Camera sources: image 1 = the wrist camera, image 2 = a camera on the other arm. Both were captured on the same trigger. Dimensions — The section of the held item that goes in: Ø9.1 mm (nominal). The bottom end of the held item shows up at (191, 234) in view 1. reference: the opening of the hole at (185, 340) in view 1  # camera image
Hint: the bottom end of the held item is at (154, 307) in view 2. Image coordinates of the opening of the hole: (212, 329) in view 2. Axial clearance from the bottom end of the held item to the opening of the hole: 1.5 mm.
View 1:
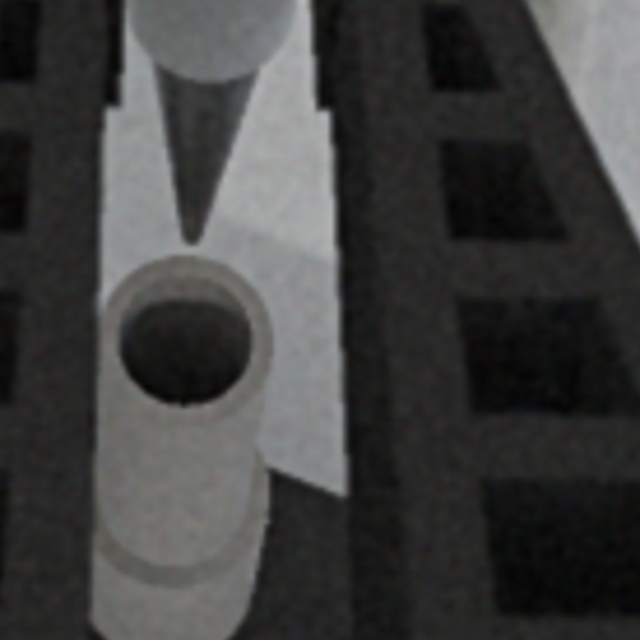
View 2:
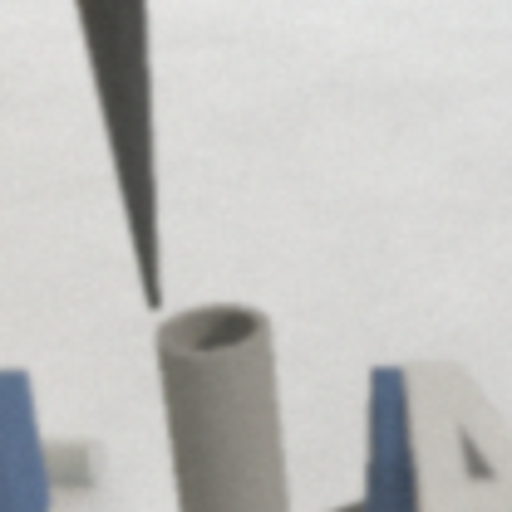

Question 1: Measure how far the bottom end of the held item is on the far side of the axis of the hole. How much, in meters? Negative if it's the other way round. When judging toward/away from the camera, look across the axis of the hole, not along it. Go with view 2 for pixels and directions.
0.005
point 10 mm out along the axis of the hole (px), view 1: (188, 299)
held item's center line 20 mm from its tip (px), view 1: (199, 142)
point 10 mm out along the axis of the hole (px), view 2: (203, 254)
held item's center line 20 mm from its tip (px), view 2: (133, 157)
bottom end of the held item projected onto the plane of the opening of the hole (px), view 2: (156, 318)
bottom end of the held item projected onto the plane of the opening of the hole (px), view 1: (191, 241)
